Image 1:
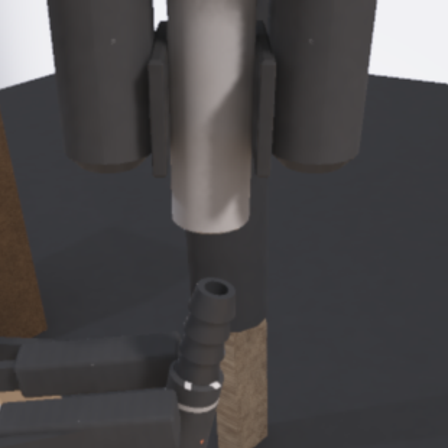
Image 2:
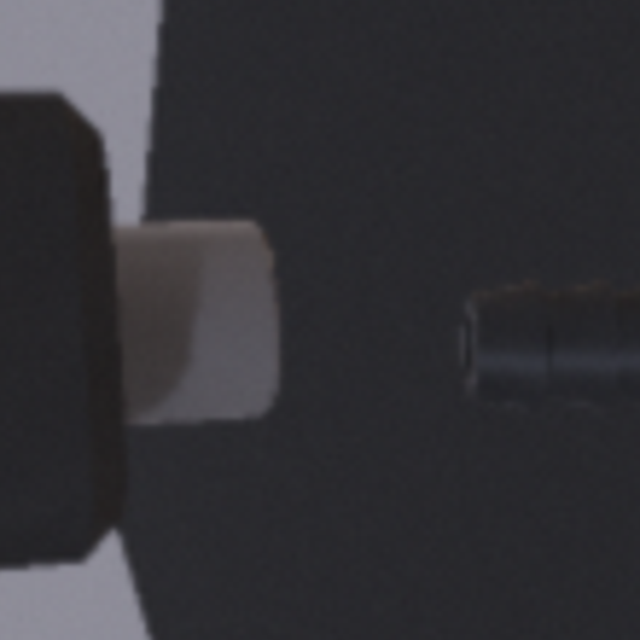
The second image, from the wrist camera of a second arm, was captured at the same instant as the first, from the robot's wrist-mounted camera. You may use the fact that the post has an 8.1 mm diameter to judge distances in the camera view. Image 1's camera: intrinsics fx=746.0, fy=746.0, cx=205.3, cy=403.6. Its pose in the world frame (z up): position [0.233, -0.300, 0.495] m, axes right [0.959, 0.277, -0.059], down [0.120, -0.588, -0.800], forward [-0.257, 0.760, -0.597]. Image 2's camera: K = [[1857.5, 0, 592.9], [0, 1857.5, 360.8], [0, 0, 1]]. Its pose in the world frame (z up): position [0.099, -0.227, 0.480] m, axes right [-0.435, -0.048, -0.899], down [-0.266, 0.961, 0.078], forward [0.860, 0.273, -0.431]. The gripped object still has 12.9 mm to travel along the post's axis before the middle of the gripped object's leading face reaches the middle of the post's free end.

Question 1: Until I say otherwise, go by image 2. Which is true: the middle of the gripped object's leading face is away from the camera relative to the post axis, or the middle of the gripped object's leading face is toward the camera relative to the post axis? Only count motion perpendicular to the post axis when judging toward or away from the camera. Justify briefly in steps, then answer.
Image 2: leading end at [258, 318], post at [470, 346]
Image 1: leading end at [210, 218], post at [216, 288]
Let g be the gap along the axis, d the offset away from image 2's camera, and s the offset downward in image 2
s ≈ -1.8 mm
In image 2 it looks 12.3 mm out along the axis: 0.99 g + 0.13 d = 12.3
In image 1 it looks -3.2 mm across the axis (right is positive): 0.99 d - 0.11 s = -3.2
Solving: g = 12.9 mm, d = -3.4 mm
So: toward
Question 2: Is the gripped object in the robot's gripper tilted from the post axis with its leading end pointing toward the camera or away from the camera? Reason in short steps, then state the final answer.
If it were straight, the gripped object would be seen about 89° from end-on
It's seen about 78° from end-on
Its tail end leans 89 - 78 = 11° toward the camera, so its leading end points away from the camera
So: away
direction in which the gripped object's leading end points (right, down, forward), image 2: [0.92, -0.06, 0.38]
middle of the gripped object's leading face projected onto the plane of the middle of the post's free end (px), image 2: [477, 317]
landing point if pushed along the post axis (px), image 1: [195, 290]
